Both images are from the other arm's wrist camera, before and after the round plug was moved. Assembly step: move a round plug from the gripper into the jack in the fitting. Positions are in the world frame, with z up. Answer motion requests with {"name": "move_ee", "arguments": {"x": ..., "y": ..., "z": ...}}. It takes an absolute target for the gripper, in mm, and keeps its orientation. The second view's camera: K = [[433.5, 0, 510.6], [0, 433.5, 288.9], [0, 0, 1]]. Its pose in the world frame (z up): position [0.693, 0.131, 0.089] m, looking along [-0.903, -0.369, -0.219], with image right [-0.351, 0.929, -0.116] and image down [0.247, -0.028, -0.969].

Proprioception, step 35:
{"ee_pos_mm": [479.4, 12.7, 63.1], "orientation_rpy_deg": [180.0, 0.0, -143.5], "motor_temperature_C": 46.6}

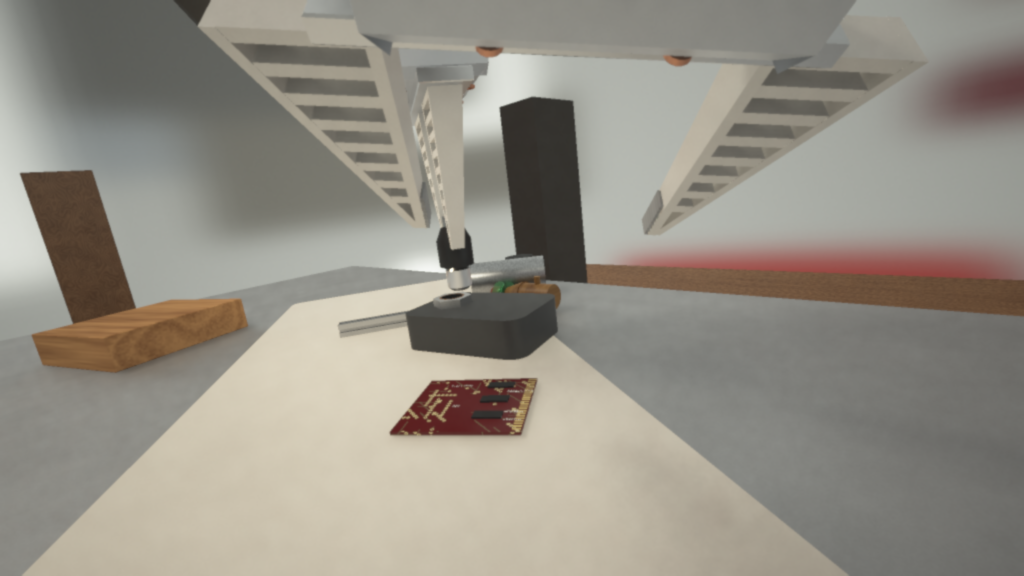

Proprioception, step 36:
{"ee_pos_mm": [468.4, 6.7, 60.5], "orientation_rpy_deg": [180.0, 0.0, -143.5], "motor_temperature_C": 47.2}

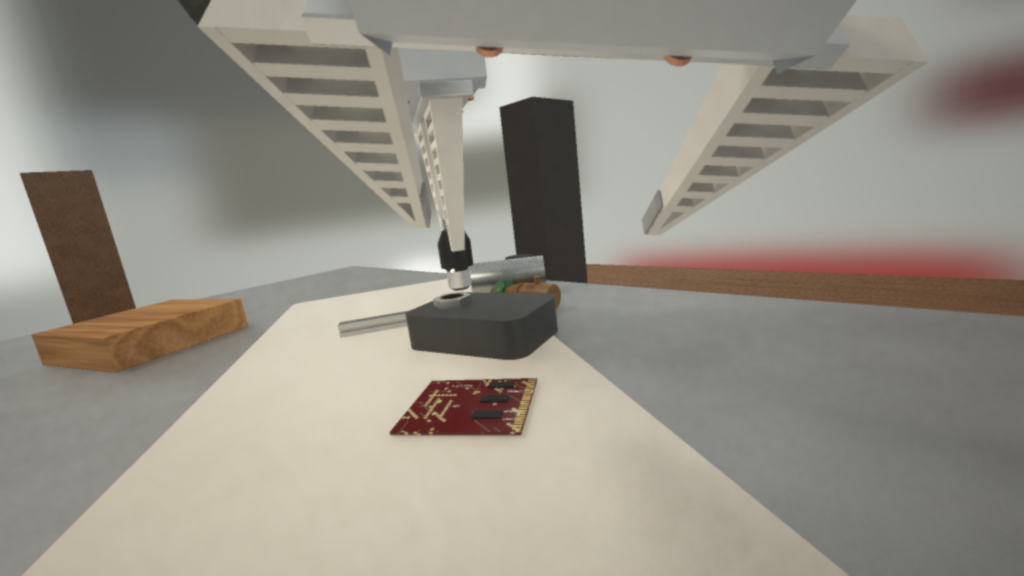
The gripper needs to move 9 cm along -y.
{"name": "move_ee", "arguments": {"x": 468.4, "y": -83.3, "z": 60.5}}

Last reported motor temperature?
47.2 C
